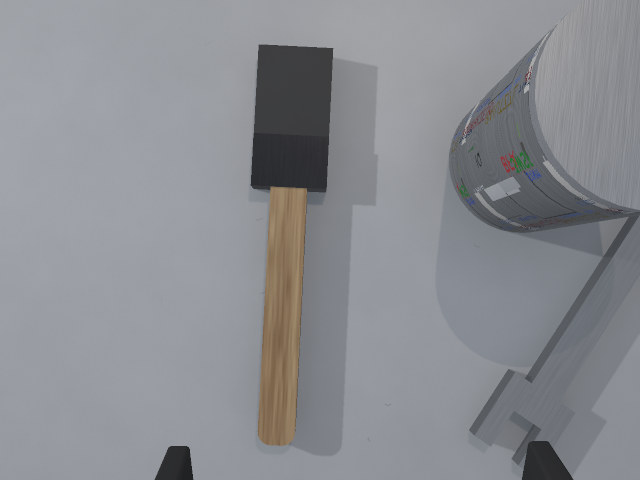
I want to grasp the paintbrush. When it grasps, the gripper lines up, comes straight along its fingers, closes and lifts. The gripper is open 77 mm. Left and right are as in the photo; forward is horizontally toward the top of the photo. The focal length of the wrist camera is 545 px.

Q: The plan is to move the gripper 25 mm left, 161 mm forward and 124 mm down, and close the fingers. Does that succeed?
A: No.

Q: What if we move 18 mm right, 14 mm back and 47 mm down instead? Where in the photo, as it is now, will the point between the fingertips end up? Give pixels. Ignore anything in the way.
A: (403, 465)

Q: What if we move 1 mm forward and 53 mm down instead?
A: (345, 412)

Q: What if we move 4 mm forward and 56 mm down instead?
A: (344, 402)

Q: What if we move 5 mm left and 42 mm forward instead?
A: (337, 296)

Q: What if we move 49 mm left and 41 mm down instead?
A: (189, 427)

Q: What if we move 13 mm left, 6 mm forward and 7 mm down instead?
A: (303, 442)

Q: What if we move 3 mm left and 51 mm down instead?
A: (336, 418)

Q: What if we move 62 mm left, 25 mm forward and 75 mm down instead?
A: (176, 331)
